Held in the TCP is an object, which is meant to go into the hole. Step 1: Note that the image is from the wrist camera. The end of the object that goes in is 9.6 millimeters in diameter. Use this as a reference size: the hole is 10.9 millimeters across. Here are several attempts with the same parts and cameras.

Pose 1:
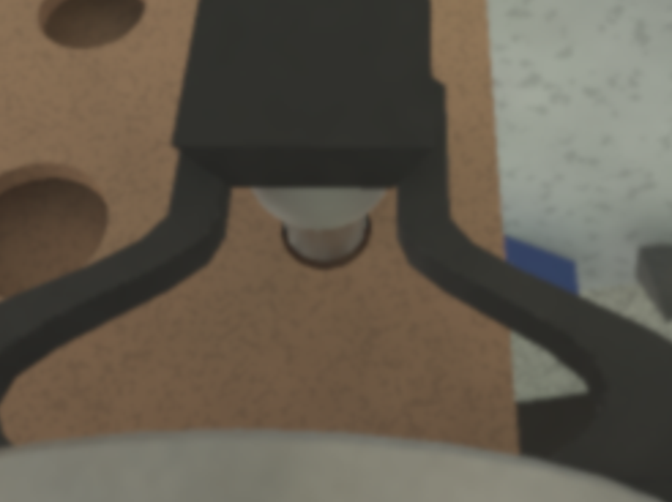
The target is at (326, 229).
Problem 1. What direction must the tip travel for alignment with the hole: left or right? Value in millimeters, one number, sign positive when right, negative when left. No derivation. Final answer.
0.0

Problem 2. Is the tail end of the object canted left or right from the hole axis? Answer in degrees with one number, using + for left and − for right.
0

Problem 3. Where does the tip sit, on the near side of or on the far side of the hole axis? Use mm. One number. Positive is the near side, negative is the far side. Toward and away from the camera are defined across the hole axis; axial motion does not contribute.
0.0
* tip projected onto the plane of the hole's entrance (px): (326, 229)
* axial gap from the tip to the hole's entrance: 0.6 mm

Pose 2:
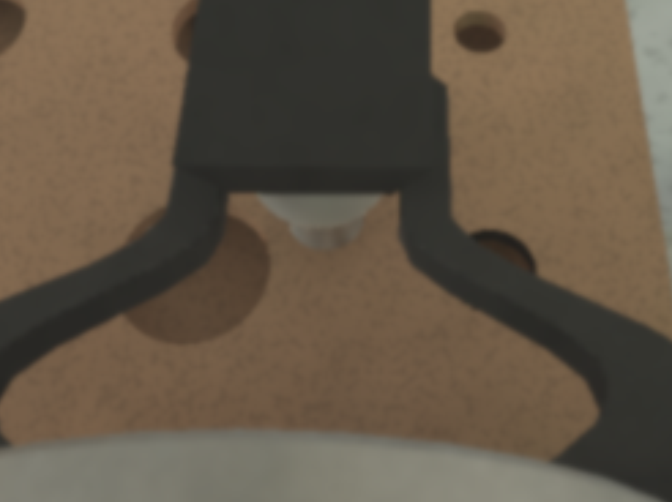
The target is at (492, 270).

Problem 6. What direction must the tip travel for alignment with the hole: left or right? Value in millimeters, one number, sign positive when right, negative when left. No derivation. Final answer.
20.4

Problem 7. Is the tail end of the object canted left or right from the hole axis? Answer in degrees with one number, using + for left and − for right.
0

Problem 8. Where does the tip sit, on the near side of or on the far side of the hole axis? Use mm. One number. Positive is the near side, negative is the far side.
-5.5
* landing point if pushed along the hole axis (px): (326, 220)
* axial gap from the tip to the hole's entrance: 1.2 mm

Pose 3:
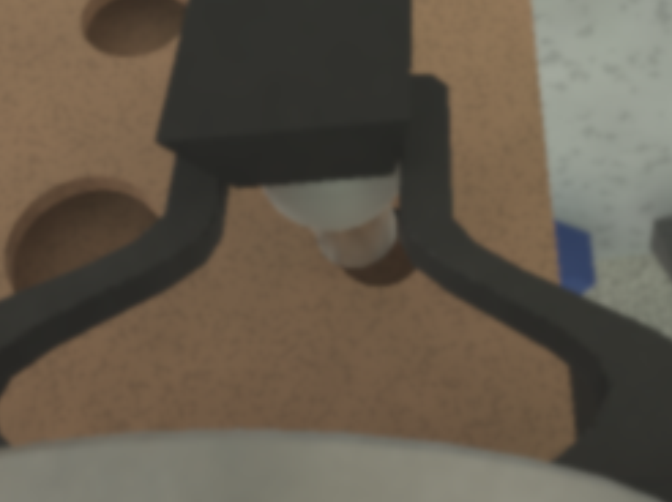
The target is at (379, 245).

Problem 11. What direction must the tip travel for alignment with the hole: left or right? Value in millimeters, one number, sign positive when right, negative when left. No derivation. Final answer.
2.6

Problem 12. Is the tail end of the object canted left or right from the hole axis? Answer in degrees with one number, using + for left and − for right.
9

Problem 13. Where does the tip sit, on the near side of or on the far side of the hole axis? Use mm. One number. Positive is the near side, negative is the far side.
-0.2
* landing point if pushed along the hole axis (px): (358, 244)
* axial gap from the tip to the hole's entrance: 2.5 mm

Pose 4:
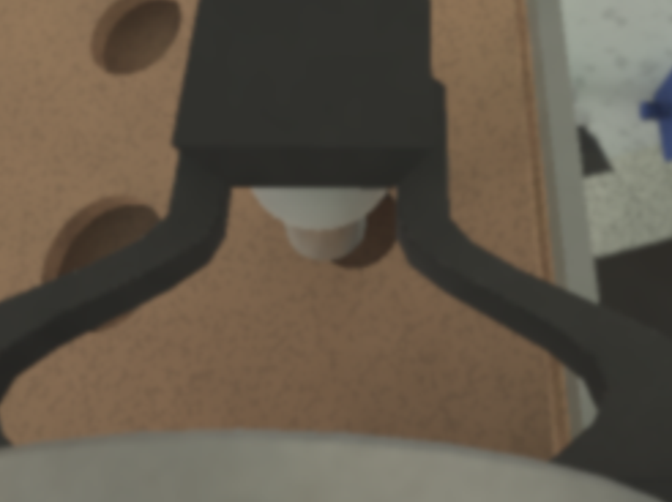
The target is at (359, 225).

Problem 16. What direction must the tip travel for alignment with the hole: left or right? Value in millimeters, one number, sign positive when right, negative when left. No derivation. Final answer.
3.0

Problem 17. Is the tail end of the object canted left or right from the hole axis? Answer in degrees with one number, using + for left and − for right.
-18

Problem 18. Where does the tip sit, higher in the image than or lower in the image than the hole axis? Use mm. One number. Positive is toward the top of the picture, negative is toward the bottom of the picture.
-1.0
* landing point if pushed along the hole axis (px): (336, 235)
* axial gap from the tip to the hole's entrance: 3.3 mm

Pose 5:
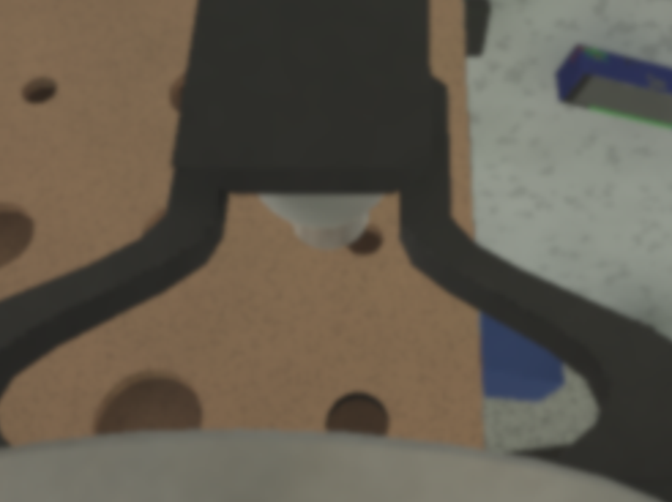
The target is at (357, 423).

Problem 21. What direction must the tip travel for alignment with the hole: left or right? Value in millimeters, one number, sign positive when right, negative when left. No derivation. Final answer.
2.2

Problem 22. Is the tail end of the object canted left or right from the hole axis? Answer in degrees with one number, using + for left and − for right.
1

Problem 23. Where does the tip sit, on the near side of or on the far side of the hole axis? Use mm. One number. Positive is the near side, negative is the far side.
0.4
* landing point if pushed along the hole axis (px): (344, 426)
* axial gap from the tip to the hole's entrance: 67.3 mm

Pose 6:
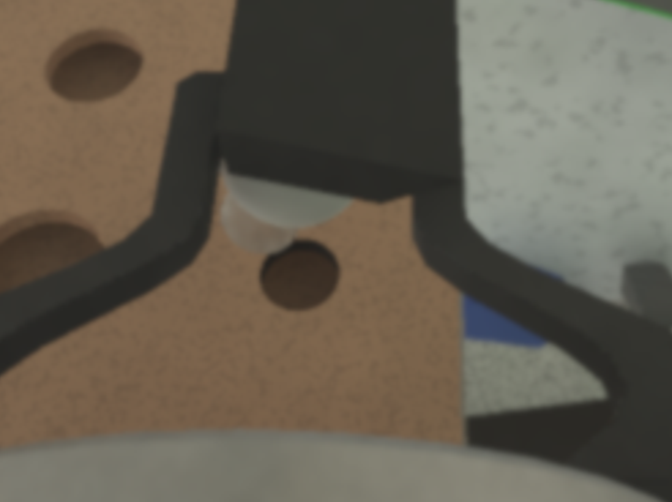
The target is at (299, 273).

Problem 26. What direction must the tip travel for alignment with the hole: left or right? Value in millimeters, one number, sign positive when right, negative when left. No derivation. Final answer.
4.0

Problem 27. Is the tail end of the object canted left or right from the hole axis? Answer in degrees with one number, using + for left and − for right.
-19

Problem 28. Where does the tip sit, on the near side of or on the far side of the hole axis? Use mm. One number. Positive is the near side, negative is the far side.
2.0
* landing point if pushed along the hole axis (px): (271, 292)
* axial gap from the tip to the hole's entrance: 18.8 mm

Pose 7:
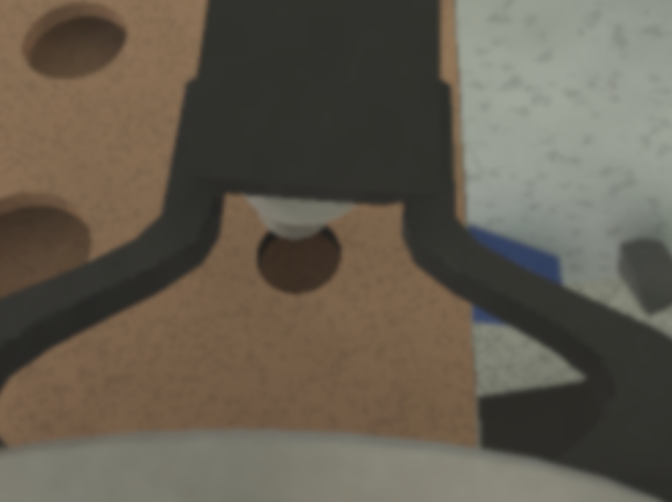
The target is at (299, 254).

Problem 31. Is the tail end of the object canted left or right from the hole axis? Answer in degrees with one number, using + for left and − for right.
-7

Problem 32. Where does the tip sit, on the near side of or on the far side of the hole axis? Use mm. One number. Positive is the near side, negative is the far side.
-2.7
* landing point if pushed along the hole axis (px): (298, 235)
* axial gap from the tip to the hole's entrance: 8.2 mm

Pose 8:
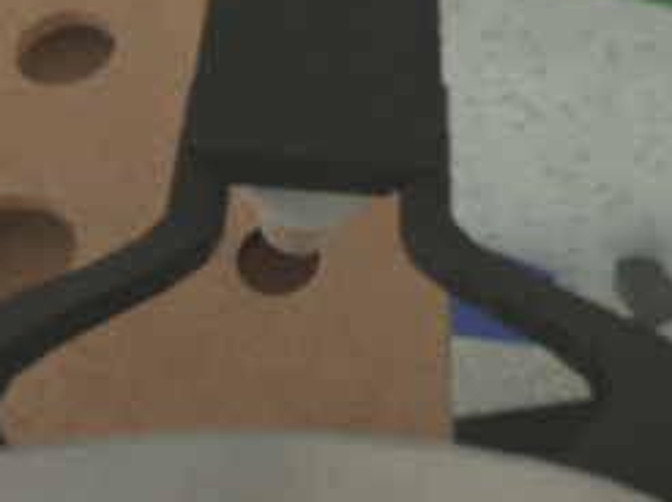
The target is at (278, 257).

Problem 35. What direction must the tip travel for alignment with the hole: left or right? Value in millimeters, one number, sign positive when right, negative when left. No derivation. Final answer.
-3.2

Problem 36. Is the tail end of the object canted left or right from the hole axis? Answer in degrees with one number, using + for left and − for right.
-7

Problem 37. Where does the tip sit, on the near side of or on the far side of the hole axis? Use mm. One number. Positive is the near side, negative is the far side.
1.9
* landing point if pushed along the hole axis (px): (304, 266)
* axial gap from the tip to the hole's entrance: 11.3 mm
